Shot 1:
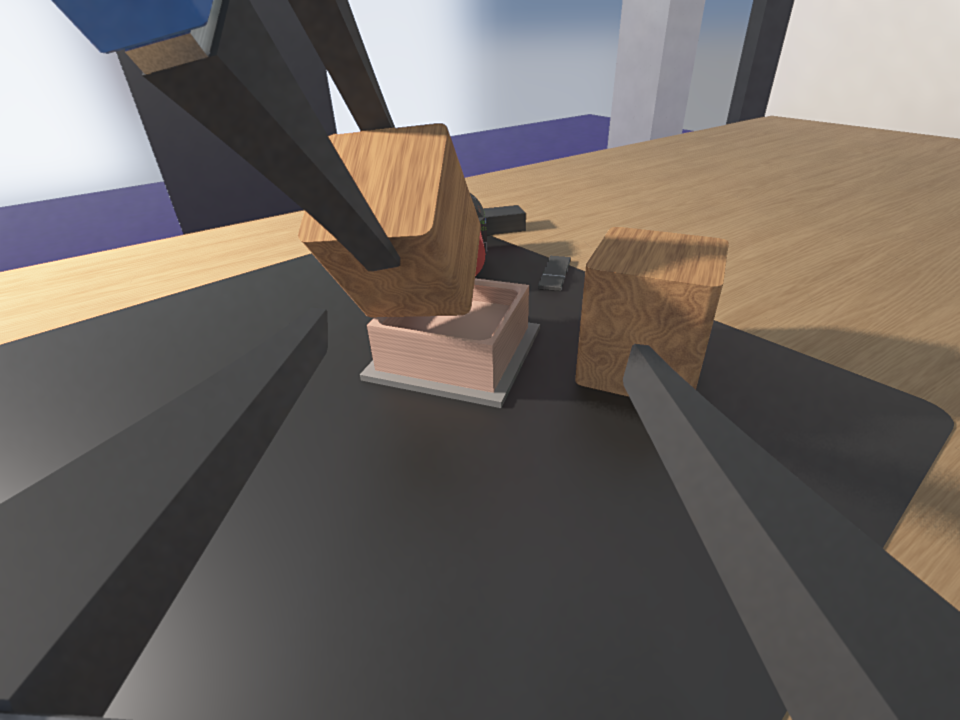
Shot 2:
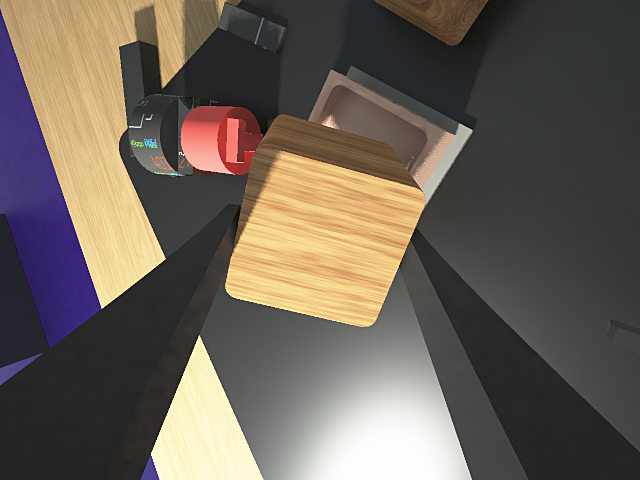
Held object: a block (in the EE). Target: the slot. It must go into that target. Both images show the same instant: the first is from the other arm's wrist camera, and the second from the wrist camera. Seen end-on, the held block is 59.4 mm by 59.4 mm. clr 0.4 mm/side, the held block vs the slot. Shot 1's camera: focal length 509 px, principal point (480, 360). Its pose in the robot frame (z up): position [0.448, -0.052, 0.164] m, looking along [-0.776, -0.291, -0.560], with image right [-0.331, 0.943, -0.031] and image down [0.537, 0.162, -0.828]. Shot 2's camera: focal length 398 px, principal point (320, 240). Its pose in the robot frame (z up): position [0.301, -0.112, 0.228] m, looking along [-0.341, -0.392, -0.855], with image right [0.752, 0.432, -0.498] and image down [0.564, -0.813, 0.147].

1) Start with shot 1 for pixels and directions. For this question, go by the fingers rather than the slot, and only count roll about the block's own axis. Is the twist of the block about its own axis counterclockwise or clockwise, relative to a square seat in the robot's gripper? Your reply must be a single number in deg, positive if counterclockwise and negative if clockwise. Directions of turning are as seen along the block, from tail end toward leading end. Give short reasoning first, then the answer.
Across its leading end, its midline runs from (372, 270) to (476, 265)
Square in the fingers, that would run from (371, 277) to (476, 258)
So it's rolled about 9° clockwise
=> -9
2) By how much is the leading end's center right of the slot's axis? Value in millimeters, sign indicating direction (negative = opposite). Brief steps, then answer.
Leading end at (423, 267), slot at (452, 303)
Gap along the axis ≈ 19.5 mm
Pushed straight in, it lands at (426, 300)
Its miss has a component of 26.0 px left
Scale that way ≈ 1.8 px/mm
Offset = 26.0 / 1.8 = 14.4 mm
=> -14.4
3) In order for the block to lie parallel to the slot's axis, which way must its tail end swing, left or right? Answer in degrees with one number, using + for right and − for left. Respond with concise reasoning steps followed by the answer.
Leading end at (423, 267)
50 mm back along its center line: (388, 206)
If it were straight, that would be at (413, 172)
The difference has a component of 25.9 px left
At about 2.14 px/mm, that's 25.9 / 2.14 = 12.1 mm
Its tail end leans asin(12.1 / 50) = 14° that way, so its leading end points right
=> 14
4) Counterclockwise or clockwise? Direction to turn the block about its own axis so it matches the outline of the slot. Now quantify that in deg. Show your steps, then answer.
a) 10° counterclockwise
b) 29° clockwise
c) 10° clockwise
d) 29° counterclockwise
Across its leading end, its midline runs from (372, 270) to (476, 265)
Matched to the slot, that would run from (374, 262) to (474, 273)
So it's rolled about 10° counterclockwise
=> c
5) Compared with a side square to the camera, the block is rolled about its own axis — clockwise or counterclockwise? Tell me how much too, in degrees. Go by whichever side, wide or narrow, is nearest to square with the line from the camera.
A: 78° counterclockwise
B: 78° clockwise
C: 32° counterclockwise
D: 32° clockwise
D
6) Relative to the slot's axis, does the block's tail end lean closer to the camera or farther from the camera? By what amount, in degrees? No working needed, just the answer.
closer, 31°
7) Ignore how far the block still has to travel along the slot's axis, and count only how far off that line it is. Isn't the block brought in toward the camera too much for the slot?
No
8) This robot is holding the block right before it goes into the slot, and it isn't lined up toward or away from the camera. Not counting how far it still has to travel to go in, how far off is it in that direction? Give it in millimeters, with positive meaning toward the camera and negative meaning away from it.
-7.0 mm
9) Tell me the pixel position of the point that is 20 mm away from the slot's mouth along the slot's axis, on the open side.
(450, 270)
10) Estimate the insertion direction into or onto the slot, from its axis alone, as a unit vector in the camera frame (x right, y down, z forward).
[0.03, 0.83, 0.56]
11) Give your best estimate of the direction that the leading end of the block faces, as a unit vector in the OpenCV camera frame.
[0.21, 0.39, 0.89]
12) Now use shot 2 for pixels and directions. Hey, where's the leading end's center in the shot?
(320, 186)
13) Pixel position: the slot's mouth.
(351, 159)
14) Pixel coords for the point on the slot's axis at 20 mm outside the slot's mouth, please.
(334, 158)
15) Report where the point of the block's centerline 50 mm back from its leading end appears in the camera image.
(320, 227)
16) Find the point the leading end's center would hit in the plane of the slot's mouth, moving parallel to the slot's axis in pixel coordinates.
(337, 185)
